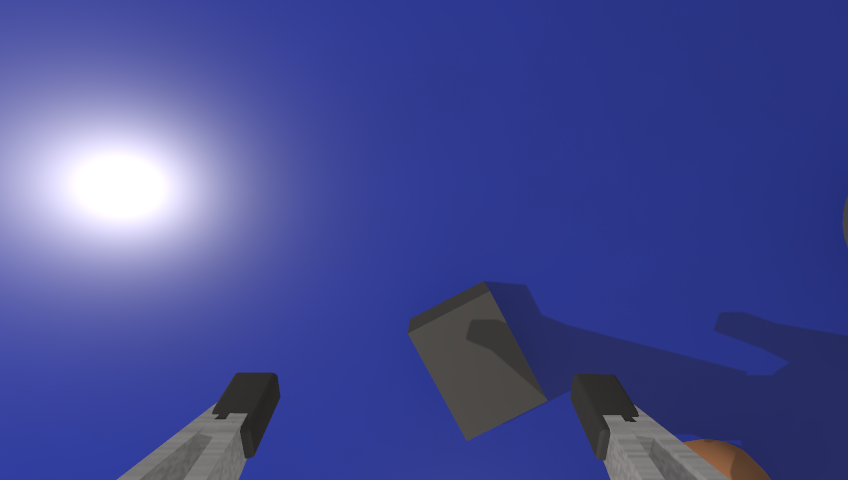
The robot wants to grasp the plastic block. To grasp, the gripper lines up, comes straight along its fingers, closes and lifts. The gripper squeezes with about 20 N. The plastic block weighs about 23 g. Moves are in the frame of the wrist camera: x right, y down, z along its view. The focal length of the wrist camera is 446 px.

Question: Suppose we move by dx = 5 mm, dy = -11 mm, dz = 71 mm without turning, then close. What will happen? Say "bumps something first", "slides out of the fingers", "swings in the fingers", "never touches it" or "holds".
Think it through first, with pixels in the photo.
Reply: Open fingertips: (353, 294) and (520, 294)
Their height above the table: 6 mm
Way in: clear.
The fingers overlap it by 13 mm from their tips.
They meet a corner or a slope.
That's too steep for friction to hold.
Answer: slides out of the fingers
